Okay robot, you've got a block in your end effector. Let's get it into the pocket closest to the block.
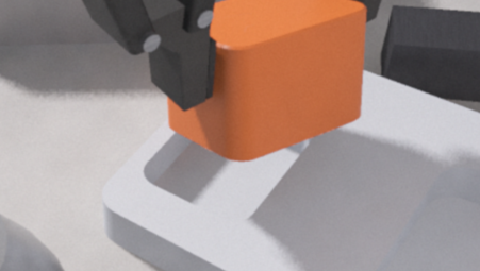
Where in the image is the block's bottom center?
(263, 121)
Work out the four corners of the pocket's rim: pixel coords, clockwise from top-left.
(217, 87), (319, 129), (241, 228), (134, 175)
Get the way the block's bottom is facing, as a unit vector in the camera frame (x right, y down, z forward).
[0.12, 0.89, 0.44]
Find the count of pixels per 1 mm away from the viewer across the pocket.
2.4
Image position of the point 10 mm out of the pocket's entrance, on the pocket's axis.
(230, 128)
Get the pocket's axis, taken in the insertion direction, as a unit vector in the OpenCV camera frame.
[0.09, 0.69, 0.72]
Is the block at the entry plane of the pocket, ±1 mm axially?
no
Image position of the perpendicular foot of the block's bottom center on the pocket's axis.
(232, 112)
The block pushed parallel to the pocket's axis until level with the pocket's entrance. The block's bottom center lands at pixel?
(257, 161)
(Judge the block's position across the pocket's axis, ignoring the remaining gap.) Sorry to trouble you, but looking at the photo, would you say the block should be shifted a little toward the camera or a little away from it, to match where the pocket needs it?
away
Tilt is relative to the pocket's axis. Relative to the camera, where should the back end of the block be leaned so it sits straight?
Toward the camera
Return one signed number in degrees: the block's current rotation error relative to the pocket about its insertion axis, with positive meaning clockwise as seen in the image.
21
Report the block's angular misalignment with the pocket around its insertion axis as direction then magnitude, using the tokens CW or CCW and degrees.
CW 21
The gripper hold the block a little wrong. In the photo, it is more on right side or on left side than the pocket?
Right side
